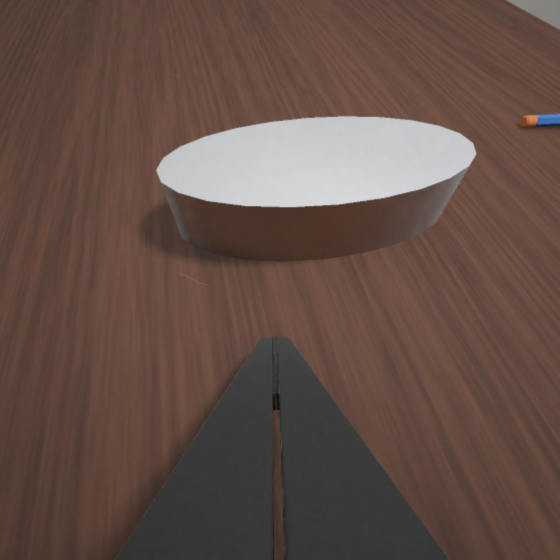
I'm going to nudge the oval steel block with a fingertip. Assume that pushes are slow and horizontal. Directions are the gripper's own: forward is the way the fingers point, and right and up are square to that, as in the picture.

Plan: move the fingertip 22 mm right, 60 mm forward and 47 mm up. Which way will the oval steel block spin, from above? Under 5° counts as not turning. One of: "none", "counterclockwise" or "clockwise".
none

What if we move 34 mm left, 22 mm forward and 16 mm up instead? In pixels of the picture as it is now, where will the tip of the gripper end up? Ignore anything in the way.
[198, 289]

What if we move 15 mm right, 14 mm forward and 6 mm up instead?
[307, 314]
